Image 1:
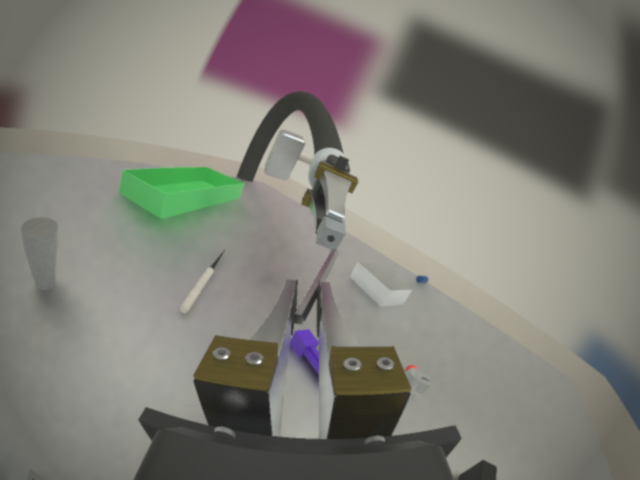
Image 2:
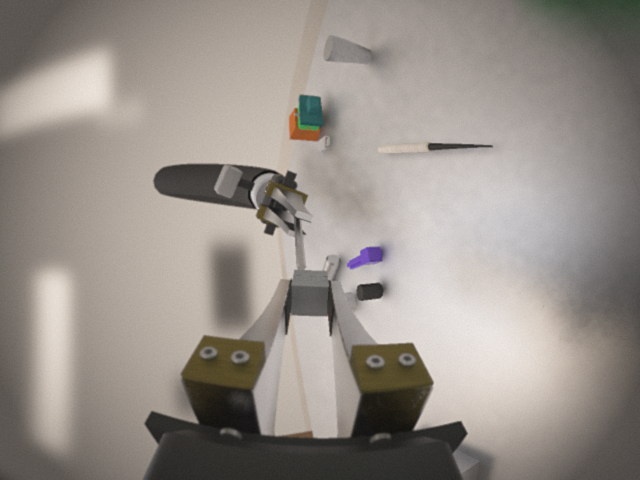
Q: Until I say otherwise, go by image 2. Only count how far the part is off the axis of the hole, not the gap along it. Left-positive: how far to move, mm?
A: -6.9 mm
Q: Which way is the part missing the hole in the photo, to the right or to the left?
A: It's missing it to the left.
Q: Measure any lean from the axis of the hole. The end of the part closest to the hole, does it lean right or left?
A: It leans right.
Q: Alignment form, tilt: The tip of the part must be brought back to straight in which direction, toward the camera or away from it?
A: The tip must be brought back 17° toward the camera.
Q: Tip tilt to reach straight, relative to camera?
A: 17° toward the camera.
